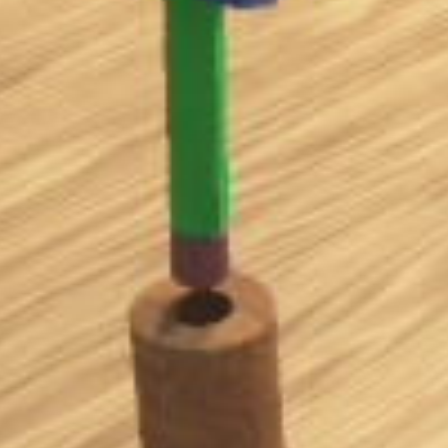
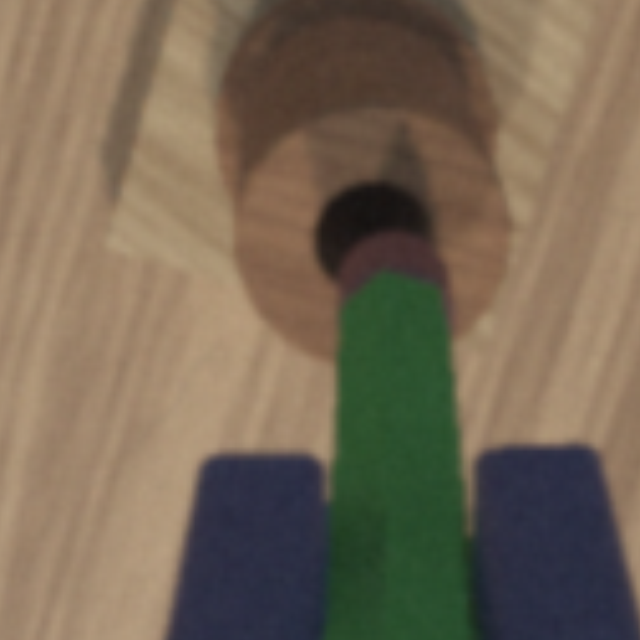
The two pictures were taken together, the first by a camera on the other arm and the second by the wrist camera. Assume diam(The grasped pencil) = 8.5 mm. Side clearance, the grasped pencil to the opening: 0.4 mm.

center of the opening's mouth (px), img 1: (202, 307)
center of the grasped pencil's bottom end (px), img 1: (200, 277)
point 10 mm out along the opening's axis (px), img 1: (197, 250)
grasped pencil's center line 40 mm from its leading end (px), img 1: (194, 38)
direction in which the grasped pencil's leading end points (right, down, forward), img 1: [-0.05, 0.87, 0.50]
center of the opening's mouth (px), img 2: (373, 239)
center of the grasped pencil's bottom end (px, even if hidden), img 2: (394, 283)
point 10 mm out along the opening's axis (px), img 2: (379, 279)
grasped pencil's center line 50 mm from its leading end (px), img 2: (402, 566)
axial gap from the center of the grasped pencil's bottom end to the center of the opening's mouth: 3.4 mm
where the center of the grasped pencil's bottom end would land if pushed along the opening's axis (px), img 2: (392, 269)
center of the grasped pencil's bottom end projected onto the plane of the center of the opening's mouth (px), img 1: (202, 296)
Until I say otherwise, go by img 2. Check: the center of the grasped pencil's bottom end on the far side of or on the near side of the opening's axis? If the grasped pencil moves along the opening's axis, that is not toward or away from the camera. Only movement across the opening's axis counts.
far side
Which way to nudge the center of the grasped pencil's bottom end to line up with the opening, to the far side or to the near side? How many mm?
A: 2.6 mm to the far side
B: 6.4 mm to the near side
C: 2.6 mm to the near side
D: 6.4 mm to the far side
C
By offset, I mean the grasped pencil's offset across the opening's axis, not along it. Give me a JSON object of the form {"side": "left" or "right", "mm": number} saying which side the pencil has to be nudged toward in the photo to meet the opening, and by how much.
{"side": "left", "mm": 1.0}
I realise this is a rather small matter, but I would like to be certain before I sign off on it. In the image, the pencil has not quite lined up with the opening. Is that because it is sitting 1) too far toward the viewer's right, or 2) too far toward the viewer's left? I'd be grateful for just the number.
1
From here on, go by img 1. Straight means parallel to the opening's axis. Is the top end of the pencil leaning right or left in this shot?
Right.
